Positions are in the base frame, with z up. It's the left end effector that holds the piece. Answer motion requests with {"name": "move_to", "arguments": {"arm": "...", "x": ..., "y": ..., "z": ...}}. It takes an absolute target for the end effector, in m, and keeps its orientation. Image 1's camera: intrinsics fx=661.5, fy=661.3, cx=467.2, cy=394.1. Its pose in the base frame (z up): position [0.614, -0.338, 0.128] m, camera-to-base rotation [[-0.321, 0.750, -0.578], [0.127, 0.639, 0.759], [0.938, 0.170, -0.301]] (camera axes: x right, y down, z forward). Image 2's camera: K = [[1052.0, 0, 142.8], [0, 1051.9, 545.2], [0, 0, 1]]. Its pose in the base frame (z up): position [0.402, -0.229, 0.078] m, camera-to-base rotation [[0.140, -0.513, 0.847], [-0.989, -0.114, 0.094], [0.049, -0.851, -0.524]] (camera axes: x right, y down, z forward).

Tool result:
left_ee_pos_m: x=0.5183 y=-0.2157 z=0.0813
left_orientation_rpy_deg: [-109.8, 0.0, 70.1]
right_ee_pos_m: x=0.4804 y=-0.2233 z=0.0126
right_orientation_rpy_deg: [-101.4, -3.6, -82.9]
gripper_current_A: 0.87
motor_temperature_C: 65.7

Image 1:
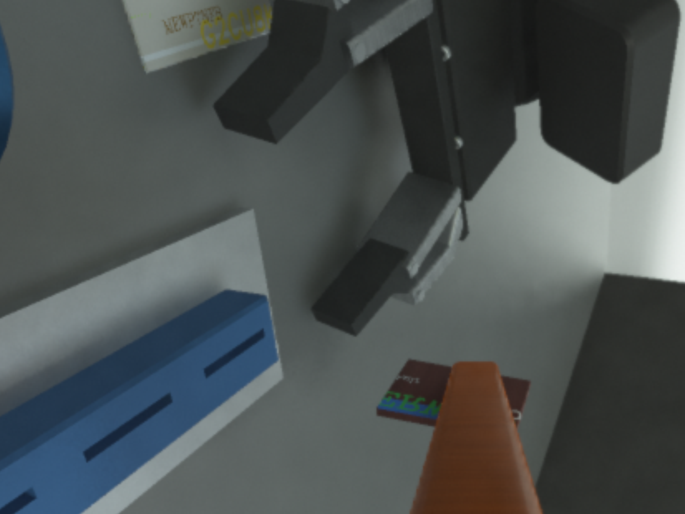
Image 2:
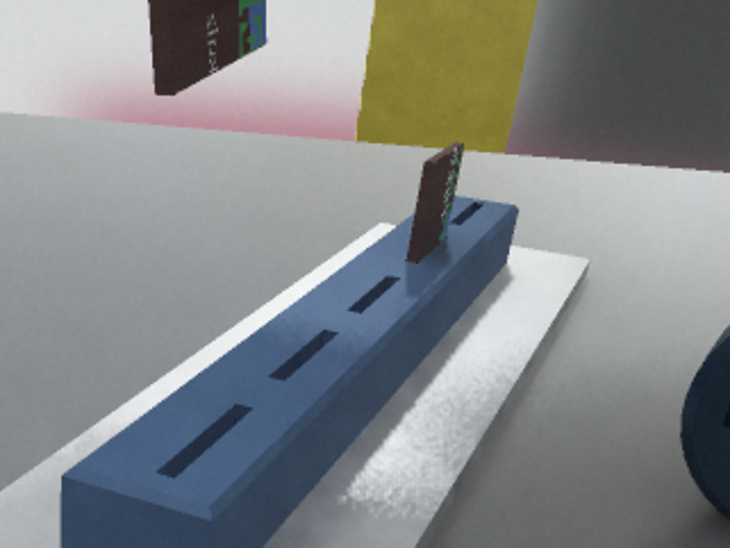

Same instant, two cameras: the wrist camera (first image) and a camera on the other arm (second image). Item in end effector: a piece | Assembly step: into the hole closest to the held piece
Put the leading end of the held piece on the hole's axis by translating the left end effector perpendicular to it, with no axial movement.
{"name": "move_to", "arguments": {"arm": "left", "x": 0.5189, "y": -0.2185, "z": 0.0813}}
